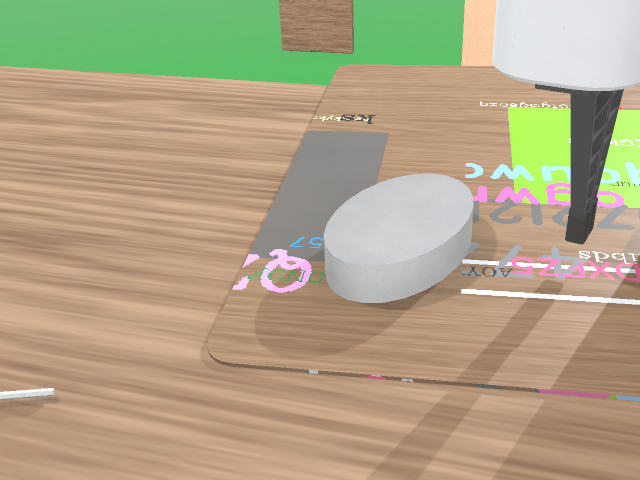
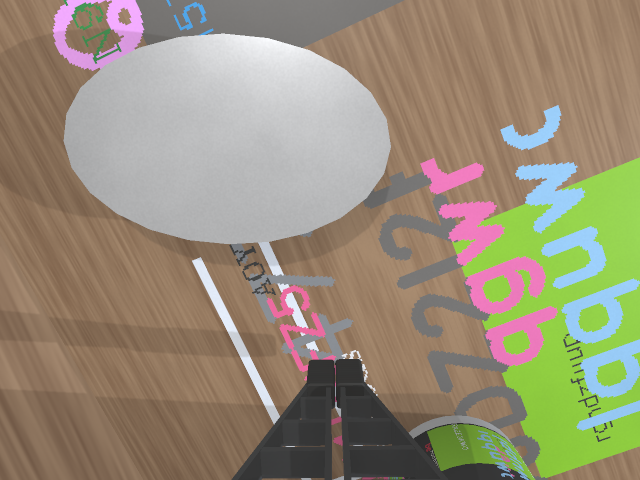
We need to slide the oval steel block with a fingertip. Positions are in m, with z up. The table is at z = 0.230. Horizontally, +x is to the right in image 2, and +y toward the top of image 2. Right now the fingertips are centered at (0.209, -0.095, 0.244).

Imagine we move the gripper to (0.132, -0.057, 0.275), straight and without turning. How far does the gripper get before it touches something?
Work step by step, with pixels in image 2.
Path of the gripper's tip: (335, 370) to (44, 292)
Height above the table: 0.014 m to 0.045 m
Nothing is in the way.
Answer: All the way
